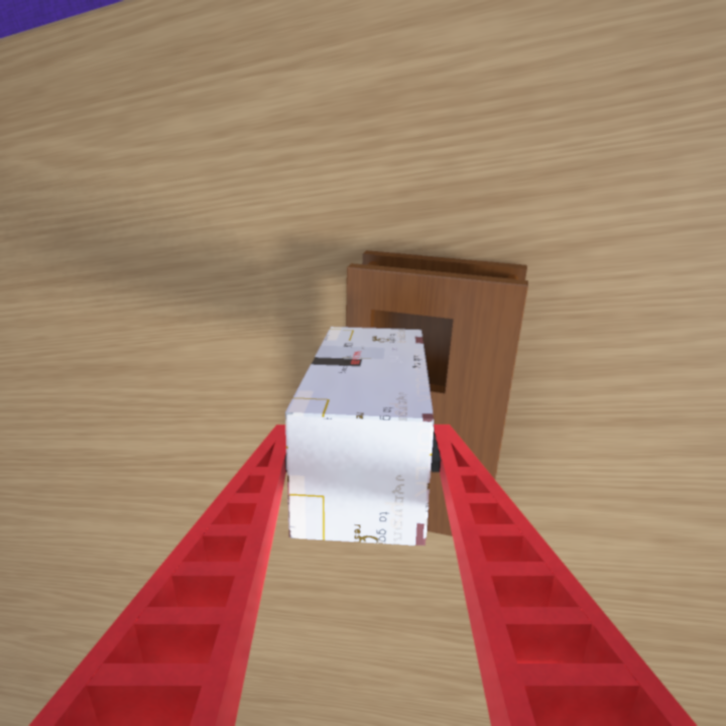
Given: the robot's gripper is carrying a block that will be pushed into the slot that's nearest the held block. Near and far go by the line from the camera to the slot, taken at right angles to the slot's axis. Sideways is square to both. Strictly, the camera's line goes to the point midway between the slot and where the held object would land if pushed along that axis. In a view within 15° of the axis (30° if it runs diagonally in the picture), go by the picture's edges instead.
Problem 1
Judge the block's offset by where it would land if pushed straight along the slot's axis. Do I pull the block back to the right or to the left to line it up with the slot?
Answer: right

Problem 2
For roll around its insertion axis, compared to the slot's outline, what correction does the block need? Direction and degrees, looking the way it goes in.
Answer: Clockwise 2°

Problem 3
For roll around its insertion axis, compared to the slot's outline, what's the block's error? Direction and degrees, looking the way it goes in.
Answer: Counterclockwise 2°

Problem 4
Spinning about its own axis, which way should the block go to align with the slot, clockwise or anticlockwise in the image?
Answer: It should go clockwise.

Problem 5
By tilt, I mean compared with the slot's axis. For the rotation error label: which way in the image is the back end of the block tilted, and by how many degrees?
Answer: Right, 7°

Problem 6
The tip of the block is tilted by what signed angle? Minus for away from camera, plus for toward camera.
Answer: -11°
